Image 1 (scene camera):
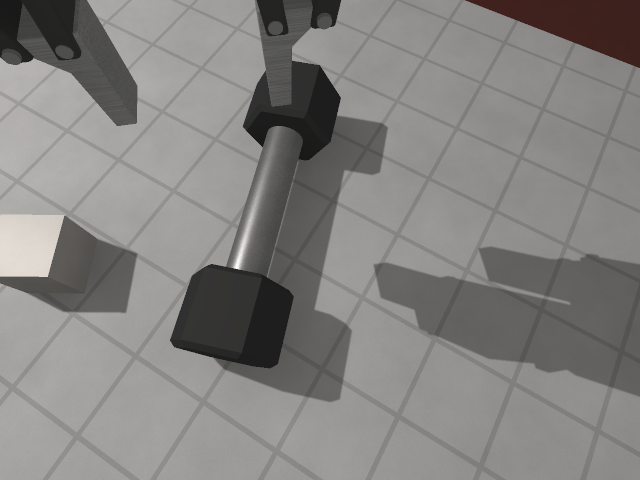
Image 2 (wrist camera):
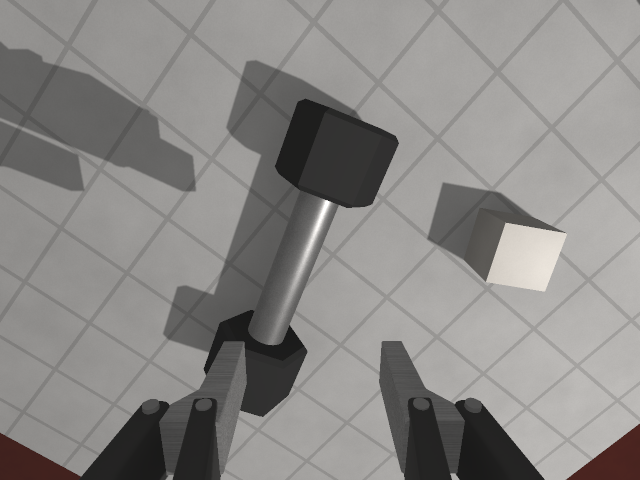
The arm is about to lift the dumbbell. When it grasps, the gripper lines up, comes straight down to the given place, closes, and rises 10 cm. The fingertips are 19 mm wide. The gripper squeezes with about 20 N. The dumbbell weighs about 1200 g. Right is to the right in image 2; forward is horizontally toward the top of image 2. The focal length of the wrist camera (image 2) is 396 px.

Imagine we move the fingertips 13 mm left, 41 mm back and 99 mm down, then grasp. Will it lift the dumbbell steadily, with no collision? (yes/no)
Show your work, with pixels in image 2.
Open fingertips: (254, 326) and (333, 326)
Their height above the table: 22 mm
Way in: a finger hits the dumbbell at (246, 367).
Answer: no

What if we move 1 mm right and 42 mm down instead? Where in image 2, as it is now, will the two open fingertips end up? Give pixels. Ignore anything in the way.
(261, 311) and (368, 311)

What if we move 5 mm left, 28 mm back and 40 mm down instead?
(252, 362) and (355, 362)

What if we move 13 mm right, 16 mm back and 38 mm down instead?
(286, 343) and (392, 343)

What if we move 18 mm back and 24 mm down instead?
(256, 364) and (370, 364)

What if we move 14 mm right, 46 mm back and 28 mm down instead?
(289, 409) and (395, 409)

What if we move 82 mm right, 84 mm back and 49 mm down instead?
(411, 435) and (502, 435)

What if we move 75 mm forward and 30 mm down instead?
(247, 157) and (377, 157)

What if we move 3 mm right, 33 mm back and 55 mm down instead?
(271, 353) and (367, 353)
